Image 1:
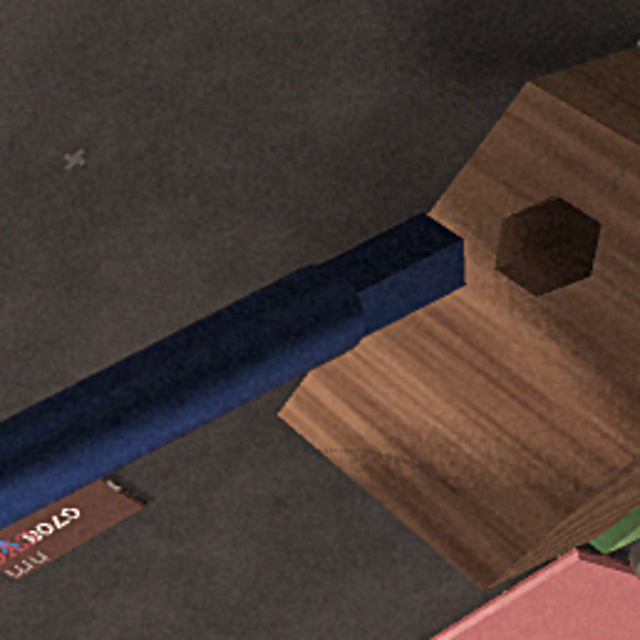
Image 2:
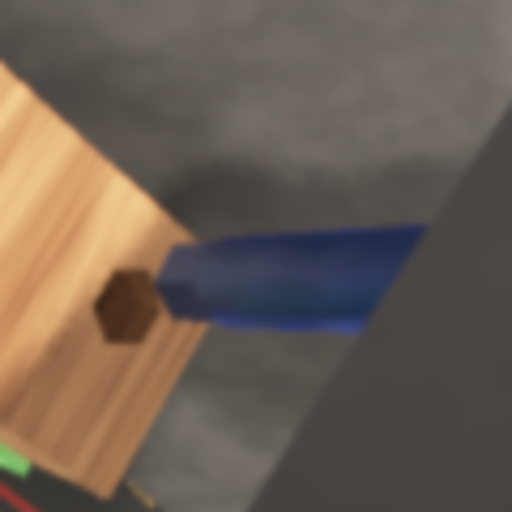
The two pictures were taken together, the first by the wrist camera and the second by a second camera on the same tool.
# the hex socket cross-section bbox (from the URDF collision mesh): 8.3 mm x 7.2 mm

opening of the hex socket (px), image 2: (127, 306)
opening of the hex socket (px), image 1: (545, 246)
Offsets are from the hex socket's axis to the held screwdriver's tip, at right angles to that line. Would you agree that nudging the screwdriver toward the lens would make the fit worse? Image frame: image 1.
No
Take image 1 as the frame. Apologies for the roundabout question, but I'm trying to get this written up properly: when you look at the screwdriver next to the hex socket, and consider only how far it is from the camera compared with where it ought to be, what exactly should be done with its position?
Move it closer to the camera
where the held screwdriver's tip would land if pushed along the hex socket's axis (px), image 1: (498, 230)
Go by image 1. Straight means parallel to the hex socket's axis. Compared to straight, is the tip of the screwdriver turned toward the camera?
Yes
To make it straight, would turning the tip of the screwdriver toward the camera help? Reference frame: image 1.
No
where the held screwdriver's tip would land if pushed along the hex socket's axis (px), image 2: (141, 268)
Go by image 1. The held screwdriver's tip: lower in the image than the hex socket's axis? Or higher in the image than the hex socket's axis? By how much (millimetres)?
higher, 3 mm
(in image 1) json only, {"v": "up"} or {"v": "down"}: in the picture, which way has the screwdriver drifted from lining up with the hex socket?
{"v": "up"}
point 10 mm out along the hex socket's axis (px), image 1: (460, 278)
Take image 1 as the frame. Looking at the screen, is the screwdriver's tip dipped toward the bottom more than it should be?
No
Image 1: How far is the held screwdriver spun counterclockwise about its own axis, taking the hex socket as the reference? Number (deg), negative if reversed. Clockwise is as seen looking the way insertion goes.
2
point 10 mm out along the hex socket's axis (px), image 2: (187, 326)
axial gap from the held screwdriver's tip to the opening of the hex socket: 8 mm
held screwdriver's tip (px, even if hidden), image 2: (190, 283)
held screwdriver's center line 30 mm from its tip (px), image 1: (109, 420)
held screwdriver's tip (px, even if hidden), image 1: (430, 255)
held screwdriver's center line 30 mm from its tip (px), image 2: (344, 280)
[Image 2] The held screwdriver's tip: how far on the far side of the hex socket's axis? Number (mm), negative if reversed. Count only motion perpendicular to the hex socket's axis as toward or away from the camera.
0
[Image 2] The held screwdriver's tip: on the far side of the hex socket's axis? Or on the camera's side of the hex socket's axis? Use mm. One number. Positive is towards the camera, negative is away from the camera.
0
